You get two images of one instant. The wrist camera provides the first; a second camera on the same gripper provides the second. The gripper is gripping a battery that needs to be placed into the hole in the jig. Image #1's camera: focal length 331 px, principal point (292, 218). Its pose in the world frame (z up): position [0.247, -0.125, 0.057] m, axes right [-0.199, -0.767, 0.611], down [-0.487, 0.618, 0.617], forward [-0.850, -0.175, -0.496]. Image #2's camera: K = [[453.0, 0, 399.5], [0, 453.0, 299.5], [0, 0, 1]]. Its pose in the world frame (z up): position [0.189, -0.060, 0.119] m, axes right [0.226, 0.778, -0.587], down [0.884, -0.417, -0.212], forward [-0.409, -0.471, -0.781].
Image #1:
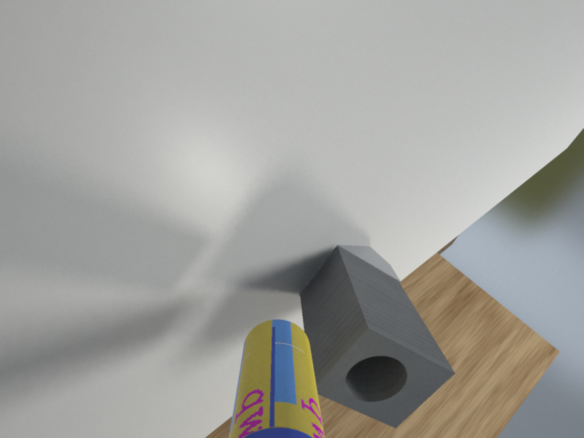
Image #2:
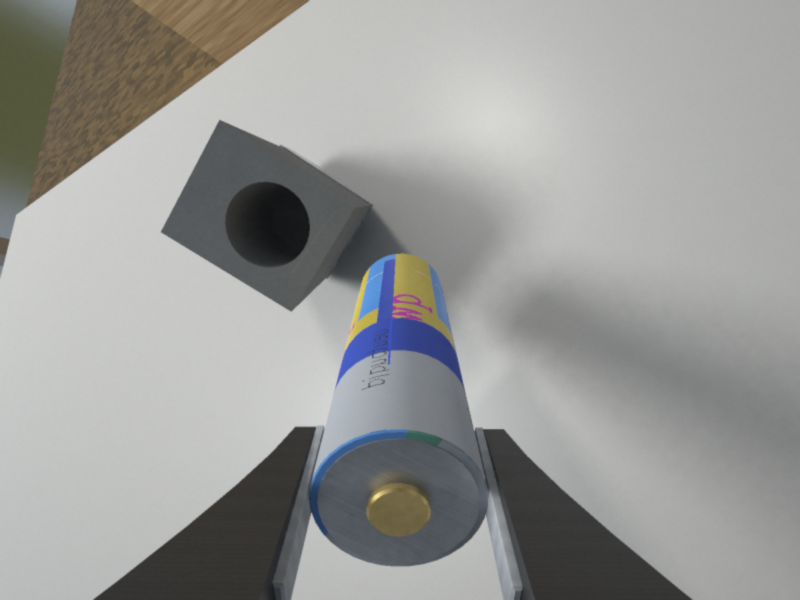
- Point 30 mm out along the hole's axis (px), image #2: (221, 233)
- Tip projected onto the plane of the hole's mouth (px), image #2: (401, 290)
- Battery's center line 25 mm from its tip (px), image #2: (400, 334)
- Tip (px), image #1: (276, 348)
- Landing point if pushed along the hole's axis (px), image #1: (276, 344)
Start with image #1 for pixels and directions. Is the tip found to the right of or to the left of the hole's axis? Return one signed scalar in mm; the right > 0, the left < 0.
-30
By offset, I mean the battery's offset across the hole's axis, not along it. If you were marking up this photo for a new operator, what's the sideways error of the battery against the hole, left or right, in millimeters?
Left, 30 mm
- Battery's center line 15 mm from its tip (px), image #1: (276, 381)
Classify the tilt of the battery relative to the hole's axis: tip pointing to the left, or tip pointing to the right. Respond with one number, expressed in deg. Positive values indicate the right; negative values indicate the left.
-2
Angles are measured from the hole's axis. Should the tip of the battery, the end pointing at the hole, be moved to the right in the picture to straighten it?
Yes
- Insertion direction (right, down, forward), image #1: [-0.05, -0.39, 0.92]
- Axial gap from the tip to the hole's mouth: 2 mm
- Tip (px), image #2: (401, 292)
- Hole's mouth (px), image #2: (267, 225)
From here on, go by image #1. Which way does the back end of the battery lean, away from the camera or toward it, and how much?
Toward the camera, 9 degrees.
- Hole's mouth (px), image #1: (376, 379)
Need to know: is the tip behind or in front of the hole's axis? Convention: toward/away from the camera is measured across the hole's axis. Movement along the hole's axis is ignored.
In front
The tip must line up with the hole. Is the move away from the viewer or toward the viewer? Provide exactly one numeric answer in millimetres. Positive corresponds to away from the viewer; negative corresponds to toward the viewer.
23
